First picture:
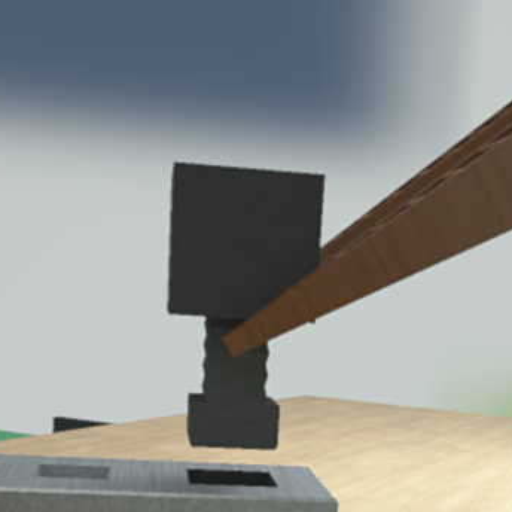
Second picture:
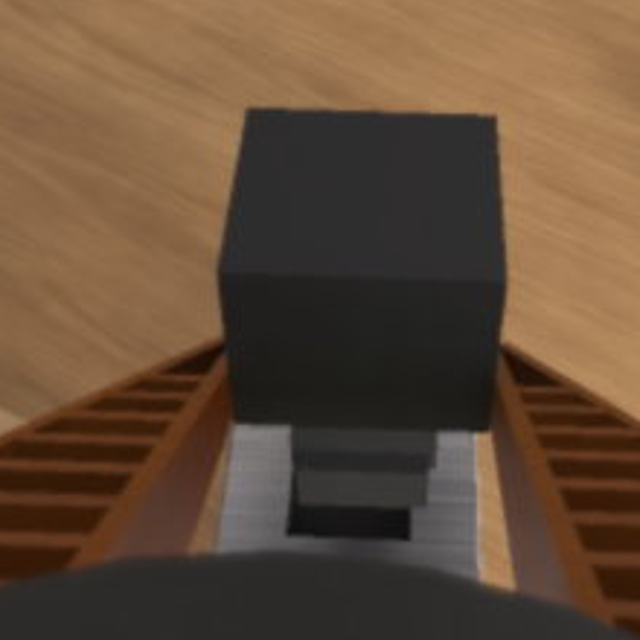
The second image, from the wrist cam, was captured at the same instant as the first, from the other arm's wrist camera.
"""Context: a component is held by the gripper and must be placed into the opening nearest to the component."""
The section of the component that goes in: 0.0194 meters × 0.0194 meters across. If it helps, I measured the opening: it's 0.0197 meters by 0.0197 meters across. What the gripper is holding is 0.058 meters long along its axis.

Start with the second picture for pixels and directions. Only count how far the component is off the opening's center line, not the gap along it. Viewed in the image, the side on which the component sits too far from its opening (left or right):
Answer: Right
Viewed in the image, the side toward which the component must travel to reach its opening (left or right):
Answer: Left
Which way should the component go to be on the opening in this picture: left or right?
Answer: left
